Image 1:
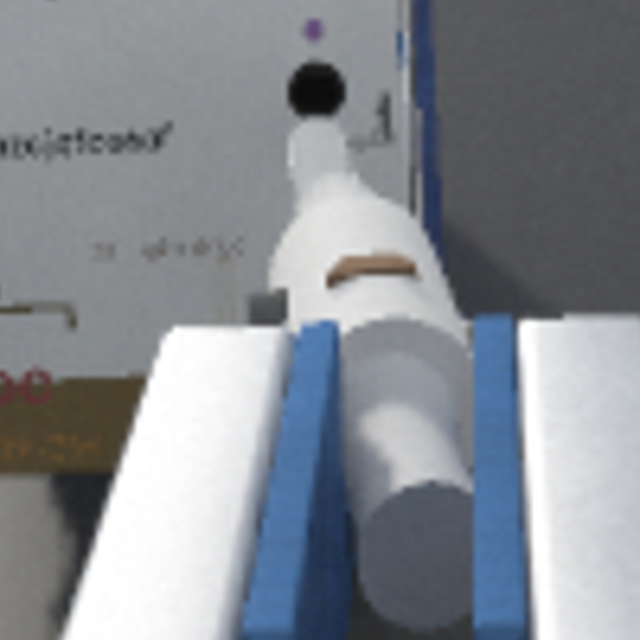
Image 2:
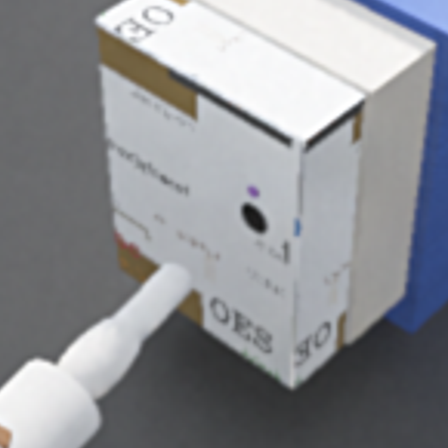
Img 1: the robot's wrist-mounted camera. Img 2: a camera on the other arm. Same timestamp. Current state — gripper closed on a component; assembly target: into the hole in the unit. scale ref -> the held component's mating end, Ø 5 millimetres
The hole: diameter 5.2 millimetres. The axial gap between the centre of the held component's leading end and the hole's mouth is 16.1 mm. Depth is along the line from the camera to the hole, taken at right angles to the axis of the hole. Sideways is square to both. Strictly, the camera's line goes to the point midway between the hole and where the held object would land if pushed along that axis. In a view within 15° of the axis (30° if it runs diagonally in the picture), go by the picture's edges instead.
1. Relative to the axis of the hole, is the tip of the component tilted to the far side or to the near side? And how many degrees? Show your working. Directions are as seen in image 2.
If it were straight, the component would be seen about 62° from end-on
It's seen about 58° from end-on
Its back end leans 62 - 58 = 4° to the near side, so its tip points to the far side
=> Far side, 4°

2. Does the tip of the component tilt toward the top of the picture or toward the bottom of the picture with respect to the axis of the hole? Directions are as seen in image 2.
Up
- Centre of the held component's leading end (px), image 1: (316, 147)
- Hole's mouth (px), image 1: (316, 91)
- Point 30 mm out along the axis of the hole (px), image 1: (301, 228)
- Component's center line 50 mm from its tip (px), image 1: (406, 476)
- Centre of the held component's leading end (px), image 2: (179, 276)
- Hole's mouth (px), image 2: (254, 218)
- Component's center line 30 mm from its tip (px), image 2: (34, 425)
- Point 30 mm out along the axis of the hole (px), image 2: (101, 335)
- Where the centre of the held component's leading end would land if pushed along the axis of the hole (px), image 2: (257, 216)
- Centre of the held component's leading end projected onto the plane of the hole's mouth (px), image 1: (323, 81)
